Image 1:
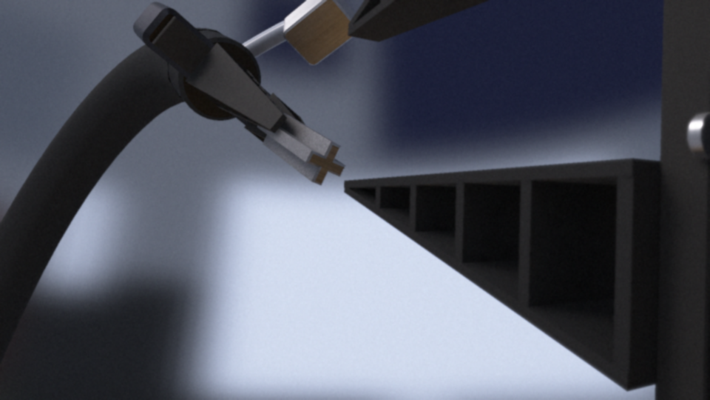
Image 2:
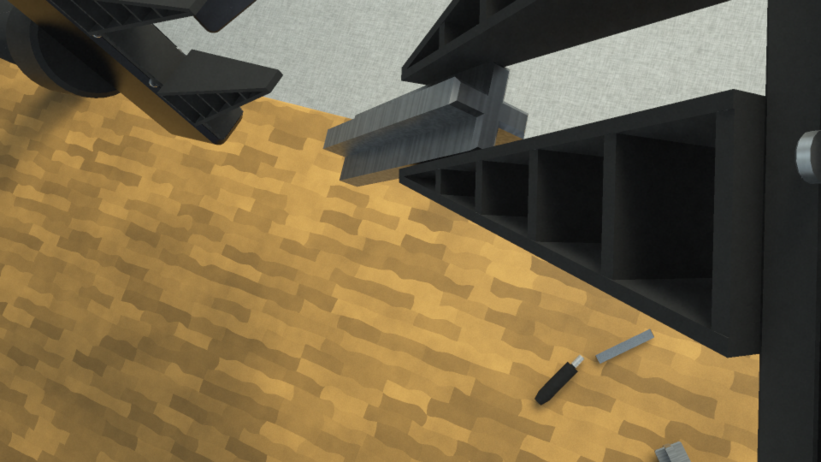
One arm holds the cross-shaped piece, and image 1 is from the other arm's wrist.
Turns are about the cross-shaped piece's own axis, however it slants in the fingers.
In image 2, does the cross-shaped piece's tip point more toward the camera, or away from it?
Away
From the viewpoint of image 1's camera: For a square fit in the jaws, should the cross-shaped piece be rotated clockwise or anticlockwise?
Clockwise
